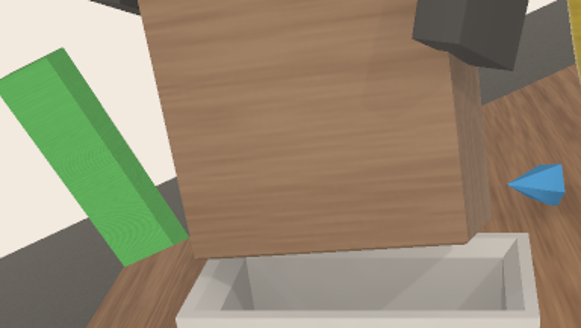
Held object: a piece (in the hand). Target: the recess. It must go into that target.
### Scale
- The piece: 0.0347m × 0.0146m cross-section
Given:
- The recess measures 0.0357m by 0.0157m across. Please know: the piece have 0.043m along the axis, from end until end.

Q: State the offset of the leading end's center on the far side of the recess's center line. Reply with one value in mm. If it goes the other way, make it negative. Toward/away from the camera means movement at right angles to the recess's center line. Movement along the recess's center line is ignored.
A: 0.4
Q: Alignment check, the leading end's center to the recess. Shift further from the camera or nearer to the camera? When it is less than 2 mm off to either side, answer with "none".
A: none
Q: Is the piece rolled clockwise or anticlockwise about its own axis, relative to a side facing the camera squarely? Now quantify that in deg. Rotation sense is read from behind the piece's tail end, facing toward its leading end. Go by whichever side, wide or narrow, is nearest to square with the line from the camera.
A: clockwise, 22°
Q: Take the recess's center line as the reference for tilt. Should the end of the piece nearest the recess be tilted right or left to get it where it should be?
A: left
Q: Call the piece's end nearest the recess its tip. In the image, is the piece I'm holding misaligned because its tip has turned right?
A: Yes
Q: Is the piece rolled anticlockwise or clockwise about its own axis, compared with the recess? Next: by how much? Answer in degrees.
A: clockwise, 11°
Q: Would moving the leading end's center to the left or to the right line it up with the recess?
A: right
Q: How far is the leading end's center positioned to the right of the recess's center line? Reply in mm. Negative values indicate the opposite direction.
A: -2.2
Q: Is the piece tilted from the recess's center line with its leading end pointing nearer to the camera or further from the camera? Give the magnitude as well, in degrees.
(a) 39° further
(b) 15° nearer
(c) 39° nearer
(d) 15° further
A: b
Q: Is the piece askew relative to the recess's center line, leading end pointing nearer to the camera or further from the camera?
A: nearer
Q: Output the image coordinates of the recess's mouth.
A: (367, 271)
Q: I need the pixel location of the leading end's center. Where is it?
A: (347, 239)
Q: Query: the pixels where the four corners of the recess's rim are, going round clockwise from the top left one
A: (243, 244), (503, 244), (507, 302), (214, 302)
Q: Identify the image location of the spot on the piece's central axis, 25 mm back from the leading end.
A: (314, 27)
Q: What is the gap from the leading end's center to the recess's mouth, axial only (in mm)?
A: 4.5 mm
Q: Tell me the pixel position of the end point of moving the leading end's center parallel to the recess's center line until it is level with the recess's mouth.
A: (350, 271)
